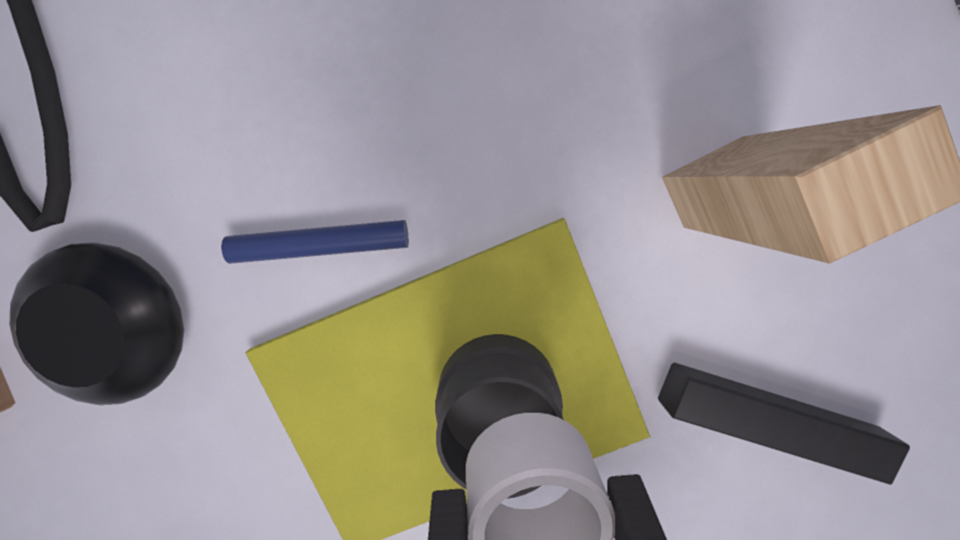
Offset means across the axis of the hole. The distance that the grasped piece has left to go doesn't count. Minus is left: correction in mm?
-6.4 mm

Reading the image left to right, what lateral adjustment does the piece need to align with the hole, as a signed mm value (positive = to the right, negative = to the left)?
-6.4 mm

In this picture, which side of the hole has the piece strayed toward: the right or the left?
It has strayed toward the right.

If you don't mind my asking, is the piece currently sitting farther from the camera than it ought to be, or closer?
farther

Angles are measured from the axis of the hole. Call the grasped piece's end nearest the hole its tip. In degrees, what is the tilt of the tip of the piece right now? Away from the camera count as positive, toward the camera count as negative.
-7°

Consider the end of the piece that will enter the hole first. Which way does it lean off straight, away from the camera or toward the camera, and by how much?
Toward the camera, 7°

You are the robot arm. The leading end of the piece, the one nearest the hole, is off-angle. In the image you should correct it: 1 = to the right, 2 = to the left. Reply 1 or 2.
1

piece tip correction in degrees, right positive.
2
